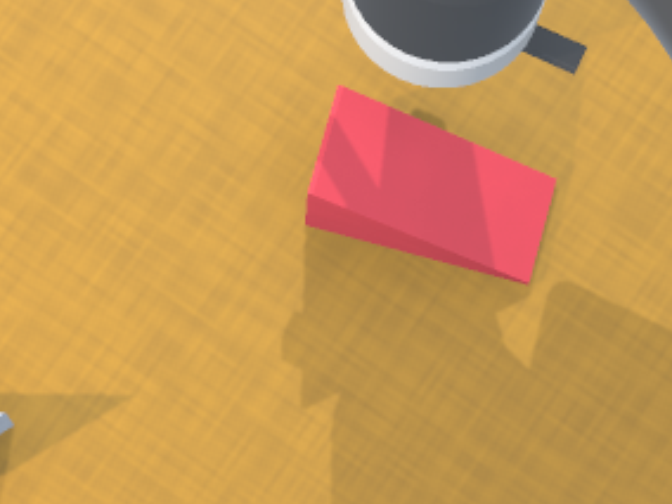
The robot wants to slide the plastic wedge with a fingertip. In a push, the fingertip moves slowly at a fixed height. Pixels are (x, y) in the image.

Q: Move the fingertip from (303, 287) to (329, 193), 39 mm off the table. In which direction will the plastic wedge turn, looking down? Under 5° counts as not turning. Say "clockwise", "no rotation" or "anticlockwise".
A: clockwise

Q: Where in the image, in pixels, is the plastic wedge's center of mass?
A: (400, 183)

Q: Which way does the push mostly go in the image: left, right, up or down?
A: up
